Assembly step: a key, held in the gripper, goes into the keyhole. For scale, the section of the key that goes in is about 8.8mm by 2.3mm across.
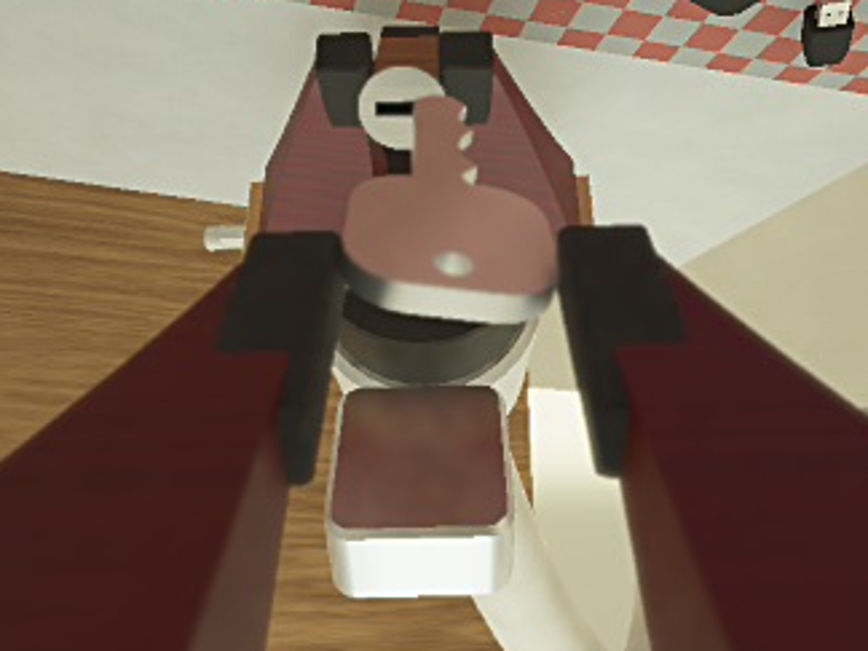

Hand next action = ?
Twist the key 10 degrees anticlockwise, as seen from its back end. Shift the key 6 mm to the left and 3 mm further from the camera. Then guide it straight in.

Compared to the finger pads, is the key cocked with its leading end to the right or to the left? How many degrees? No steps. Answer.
1 degree left

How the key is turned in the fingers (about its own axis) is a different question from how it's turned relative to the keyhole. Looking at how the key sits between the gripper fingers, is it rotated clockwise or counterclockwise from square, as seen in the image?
Clockwise

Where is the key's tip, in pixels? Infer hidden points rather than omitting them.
(441, 102)

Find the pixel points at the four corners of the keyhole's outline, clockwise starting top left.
(374, 101), (430, 100), (431, 115), (375, 116)

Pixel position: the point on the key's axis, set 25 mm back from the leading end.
(445, 172)

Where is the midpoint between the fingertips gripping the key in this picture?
(450, 258)

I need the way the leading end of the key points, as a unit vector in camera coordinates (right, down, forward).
[-0.04, -0.39, 0.92]

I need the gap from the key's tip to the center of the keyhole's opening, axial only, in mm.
5

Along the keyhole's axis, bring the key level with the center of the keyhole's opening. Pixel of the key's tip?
(441, 92)

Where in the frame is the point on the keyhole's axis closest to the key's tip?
(401, 119)
